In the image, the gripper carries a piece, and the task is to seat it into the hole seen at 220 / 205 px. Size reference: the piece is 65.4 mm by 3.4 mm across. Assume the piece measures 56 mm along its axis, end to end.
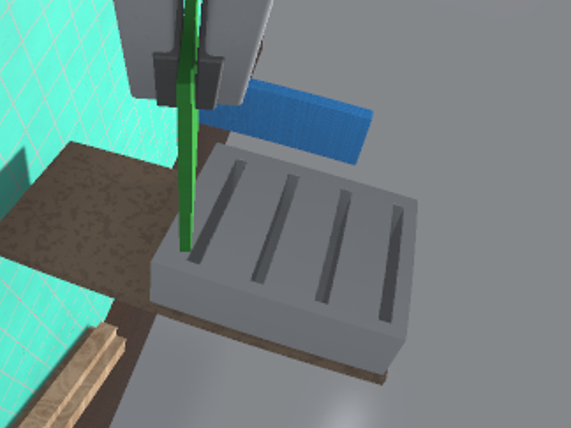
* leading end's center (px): (190, 177)
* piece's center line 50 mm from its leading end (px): (189, 42)
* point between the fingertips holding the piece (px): (188, 73)
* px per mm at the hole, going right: 2.4
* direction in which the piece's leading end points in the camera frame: [0.04, 0.72, 0.69]
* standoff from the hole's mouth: 3.8 cm
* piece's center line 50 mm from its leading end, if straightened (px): (201, 41)
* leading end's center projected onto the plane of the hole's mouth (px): (183, 254)

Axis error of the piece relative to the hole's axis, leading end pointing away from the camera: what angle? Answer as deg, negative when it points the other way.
1

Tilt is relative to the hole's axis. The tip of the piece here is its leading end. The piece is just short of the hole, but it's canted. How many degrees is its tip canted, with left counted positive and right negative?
-4°

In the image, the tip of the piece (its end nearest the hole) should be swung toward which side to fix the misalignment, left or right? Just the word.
left

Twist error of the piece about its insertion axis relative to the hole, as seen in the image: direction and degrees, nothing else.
counterclockwise 17°

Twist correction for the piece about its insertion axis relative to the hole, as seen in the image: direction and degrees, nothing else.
clockwise 17°

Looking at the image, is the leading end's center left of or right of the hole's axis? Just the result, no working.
left

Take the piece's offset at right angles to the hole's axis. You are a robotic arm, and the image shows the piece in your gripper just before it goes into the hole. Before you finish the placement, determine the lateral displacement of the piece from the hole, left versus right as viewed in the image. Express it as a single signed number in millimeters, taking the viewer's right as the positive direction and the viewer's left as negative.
-12 mm

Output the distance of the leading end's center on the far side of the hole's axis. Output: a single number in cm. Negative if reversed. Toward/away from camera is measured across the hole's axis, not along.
-2.9
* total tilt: 4 degrees
